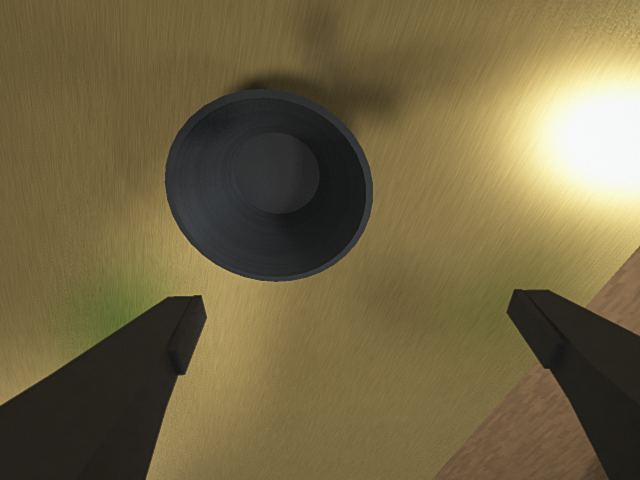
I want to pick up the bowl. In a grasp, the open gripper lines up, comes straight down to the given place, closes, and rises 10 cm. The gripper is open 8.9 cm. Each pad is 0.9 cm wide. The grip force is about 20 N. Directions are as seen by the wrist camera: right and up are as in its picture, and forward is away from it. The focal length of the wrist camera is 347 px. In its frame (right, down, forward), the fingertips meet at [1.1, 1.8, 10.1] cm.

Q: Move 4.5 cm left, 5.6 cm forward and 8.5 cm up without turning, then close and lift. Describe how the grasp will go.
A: A finger catches its edge, and pushes it aside.

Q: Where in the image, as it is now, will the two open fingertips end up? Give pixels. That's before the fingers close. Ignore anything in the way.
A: [146, 95] and [342, 91]

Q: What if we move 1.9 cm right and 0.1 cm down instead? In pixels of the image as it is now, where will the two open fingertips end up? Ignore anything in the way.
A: [268, 310] and [572, 304]

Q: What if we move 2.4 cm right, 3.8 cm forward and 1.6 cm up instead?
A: [295, 248] and [516, 244]

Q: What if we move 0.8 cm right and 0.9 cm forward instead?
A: [240, 300] and [519, 295]

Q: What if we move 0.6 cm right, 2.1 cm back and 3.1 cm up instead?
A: [202, 188] and [584, 181]

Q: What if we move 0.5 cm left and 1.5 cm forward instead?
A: [204, 297] and [468, 292]

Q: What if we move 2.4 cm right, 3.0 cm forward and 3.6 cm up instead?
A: [294, 195] and [529, 190]

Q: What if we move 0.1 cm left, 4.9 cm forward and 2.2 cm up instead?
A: [239, 234] and [444, 230]

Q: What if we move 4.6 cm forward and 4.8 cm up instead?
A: [240, 171] and [450, 167]
